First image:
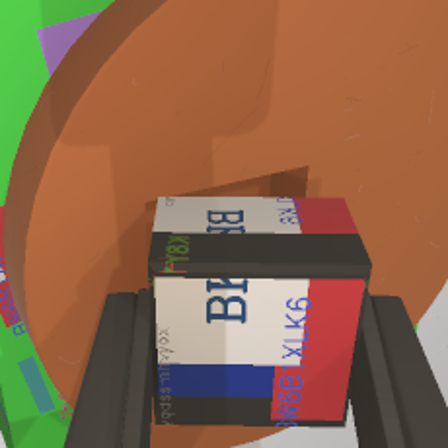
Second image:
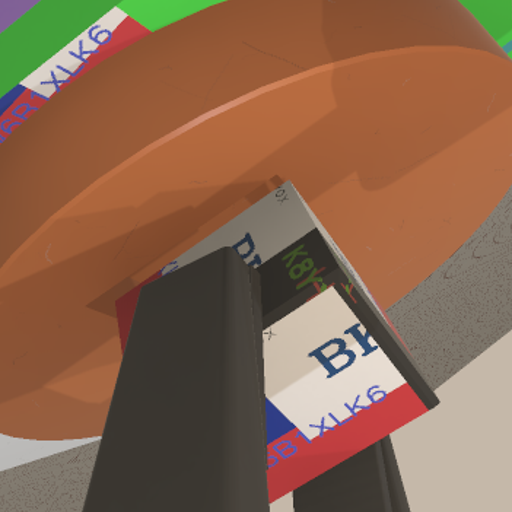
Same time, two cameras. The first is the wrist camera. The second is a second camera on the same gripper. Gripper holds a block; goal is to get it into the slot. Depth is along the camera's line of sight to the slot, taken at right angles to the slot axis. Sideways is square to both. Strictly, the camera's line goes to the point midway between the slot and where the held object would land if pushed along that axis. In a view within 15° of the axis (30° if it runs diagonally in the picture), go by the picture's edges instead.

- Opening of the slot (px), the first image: (228, 263)
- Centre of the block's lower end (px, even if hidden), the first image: (246, 272)
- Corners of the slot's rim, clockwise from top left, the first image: (144, 202), (308, 165), (293, 310), (151, 358)
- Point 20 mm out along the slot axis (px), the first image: (292, 322)
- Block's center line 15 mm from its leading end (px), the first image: (251, 324)
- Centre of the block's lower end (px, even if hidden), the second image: (254, 301)
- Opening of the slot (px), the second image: (223, 272)
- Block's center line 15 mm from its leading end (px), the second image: (280, 369)
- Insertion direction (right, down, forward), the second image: [-0.42, -0.81, 0.41]
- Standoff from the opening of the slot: 7.1 mm
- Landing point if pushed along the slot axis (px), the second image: (233, 263)
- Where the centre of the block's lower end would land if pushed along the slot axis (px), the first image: (226, 253)
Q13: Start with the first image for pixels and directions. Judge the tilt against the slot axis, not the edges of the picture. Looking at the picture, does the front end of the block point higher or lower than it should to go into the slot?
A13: higher
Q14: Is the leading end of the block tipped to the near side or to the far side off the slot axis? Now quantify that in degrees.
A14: 20° to the far side
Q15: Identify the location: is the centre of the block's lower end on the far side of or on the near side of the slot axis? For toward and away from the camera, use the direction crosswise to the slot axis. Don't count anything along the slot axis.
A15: Near side
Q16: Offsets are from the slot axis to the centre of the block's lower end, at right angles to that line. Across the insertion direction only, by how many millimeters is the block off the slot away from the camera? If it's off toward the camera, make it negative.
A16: -2.2 mm
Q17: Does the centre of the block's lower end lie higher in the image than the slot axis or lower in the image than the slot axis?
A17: Higher
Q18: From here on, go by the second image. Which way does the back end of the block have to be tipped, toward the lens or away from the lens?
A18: Away from the lens
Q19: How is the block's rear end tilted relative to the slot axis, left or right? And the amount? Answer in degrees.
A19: 5° left
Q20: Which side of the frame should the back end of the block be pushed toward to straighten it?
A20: Right
